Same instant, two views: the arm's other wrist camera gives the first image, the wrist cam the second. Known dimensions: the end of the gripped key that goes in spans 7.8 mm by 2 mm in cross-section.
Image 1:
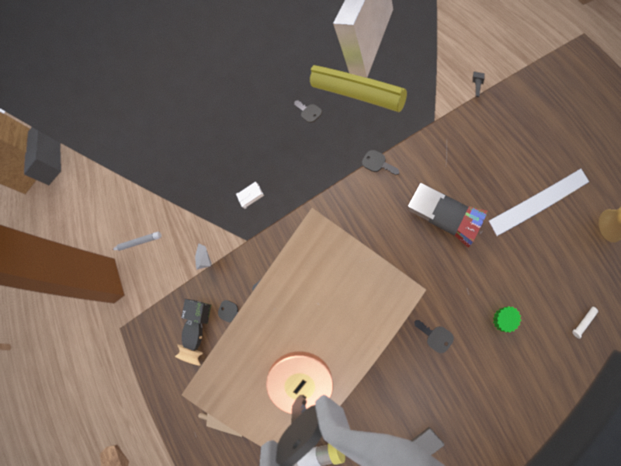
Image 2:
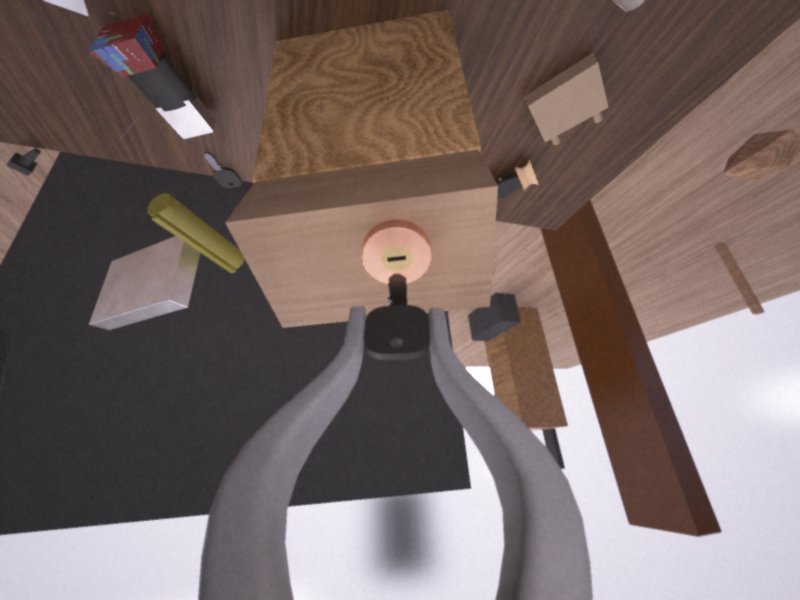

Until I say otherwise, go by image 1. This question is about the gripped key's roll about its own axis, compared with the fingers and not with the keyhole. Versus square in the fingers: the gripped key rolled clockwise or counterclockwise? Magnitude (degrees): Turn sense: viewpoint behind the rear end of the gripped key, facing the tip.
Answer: 4° counterclockwise
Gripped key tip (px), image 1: (299, 397)
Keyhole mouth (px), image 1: (299, 386)
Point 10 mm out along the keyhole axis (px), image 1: (299, 396)
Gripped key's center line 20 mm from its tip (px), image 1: (299, 421)
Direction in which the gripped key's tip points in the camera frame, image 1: [-0.03, 0.03, 1.00]
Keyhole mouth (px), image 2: (396, 258)
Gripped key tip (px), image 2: (396, 275)
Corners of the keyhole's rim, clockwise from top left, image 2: (386, 257), (405, 255), (406, 259), (387, 262)
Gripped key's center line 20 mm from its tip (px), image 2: (396, 309)
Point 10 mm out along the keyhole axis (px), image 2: (396, 273)
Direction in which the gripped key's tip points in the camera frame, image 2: [0.00, -0.67, 0.74]
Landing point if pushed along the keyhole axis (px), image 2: (396, 258)
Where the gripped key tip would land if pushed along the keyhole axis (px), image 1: (299, 386)
